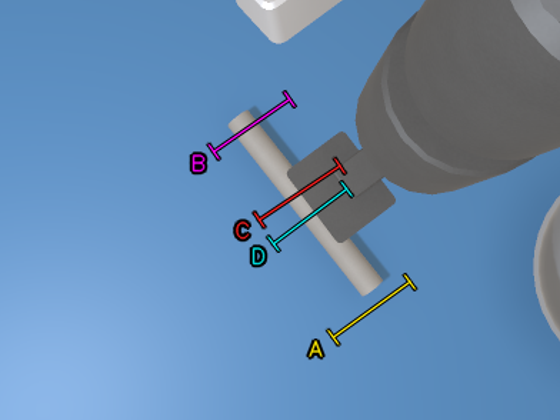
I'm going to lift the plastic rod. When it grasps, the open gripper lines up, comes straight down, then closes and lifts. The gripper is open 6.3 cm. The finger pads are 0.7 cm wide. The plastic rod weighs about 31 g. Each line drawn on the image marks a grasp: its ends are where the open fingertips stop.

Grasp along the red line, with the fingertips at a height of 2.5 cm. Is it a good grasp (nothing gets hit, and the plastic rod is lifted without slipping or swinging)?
No.
